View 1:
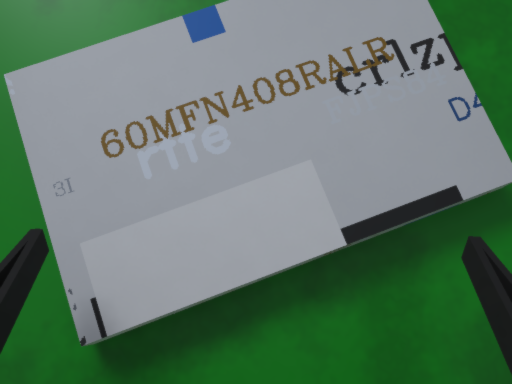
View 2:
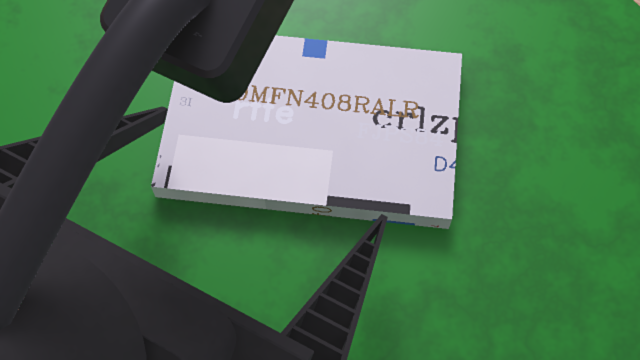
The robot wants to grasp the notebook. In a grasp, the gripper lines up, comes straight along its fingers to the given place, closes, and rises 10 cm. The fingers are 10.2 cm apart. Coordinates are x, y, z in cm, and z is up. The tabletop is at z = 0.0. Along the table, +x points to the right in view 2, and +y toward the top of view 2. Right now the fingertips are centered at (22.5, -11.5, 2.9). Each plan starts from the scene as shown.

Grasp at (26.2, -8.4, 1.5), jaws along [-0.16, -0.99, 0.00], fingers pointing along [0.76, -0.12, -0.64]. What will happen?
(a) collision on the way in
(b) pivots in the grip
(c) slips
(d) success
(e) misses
e

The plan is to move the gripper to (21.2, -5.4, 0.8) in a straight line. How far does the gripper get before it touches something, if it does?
About 4.9 cm

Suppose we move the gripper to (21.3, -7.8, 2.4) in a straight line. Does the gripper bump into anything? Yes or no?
No
